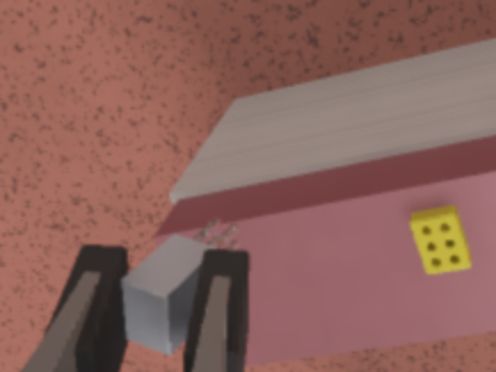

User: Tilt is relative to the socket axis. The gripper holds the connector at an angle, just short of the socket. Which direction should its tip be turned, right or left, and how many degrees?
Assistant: Left, 14 degrees
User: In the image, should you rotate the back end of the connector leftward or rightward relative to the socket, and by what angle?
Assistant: Rightward, 14°
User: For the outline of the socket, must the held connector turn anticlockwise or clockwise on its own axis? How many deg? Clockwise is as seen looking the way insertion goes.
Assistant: Anticlockwise, 22 deg
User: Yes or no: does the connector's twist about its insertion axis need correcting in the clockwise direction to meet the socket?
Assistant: No
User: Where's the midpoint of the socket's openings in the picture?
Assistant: [440, 245]
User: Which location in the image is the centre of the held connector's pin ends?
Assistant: [226, 240]
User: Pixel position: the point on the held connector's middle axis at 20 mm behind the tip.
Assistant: [158, 306]
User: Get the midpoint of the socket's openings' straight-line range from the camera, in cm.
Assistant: 16.4 cm
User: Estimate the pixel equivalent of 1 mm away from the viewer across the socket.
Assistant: 4.6
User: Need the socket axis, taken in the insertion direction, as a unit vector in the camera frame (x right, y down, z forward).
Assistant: [0.17, -0.46, 0.87]
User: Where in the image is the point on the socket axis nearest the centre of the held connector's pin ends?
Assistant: [432, 292]
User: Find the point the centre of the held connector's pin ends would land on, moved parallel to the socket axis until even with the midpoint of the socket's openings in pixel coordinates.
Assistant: [249, 198]
